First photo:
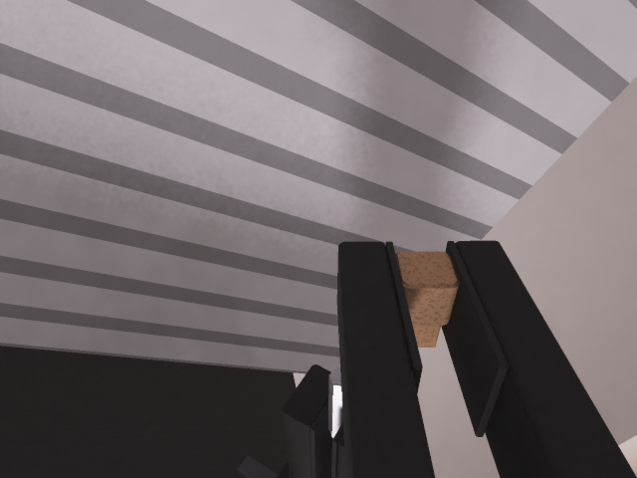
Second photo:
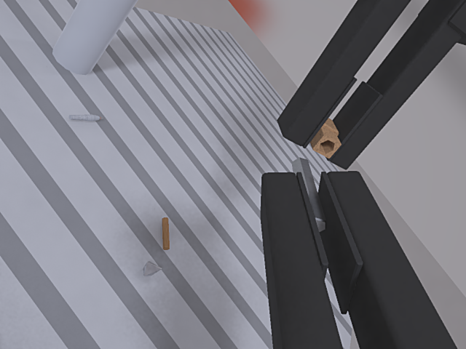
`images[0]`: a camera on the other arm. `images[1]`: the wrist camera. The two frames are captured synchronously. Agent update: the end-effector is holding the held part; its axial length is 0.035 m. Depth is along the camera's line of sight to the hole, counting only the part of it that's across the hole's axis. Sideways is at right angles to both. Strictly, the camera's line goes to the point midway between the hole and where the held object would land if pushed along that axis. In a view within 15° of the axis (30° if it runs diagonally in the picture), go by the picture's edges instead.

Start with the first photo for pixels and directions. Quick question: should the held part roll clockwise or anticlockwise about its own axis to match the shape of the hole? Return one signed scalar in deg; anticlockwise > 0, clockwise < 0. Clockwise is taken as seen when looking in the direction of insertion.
-10
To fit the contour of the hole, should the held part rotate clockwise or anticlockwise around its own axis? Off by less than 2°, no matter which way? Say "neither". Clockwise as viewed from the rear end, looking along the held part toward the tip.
Clockwise
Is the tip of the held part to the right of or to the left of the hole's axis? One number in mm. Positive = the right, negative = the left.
-18.8
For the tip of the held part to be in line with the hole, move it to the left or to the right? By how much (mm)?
18.8 mm right
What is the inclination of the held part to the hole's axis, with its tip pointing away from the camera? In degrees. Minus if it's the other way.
-1
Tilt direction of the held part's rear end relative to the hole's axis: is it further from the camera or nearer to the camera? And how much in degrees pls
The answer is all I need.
1° further
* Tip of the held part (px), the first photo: (340, 375)
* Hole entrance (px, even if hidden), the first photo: (412, 333)
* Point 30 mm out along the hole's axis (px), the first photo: (400, 394)
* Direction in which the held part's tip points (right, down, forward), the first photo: [-0.01, -0.76, -0.65]
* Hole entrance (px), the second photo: (326, 146)
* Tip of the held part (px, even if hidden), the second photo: (299, 164)
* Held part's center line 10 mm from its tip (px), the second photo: (303, 179)
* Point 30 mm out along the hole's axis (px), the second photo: (344, 185)
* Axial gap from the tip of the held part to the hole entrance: 24.3 mm
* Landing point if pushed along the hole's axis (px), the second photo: (291, 134)
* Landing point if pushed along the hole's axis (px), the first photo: (343, 324)
